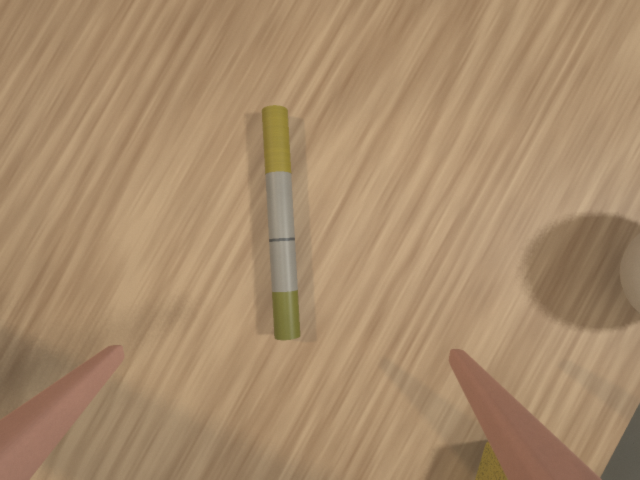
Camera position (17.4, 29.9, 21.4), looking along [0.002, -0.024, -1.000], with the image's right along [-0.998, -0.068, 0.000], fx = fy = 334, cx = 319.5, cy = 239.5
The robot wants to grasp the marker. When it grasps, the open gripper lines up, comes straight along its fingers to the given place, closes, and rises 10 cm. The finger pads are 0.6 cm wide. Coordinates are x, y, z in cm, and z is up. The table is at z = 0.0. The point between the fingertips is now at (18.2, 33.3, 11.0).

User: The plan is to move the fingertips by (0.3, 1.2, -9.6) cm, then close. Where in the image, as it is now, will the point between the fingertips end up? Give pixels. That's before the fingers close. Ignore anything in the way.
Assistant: (295, 323)

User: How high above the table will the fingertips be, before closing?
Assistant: 1.4 cm

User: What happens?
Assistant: It slips out as the fingers close.

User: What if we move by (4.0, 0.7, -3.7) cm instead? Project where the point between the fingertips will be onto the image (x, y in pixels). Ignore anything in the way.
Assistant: (199, 337)

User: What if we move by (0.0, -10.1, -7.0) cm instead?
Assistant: (313, 119)

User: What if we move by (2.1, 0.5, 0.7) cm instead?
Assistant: (211, 373)

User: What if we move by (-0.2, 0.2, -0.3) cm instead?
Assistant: (292, 356)

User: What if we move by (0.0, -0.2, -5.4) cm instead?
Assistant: (299, 313)

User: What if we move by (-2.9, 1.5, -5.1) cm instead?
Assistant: (357, 355)

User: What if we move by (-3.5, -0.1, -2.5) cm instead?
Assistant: (382, 336)
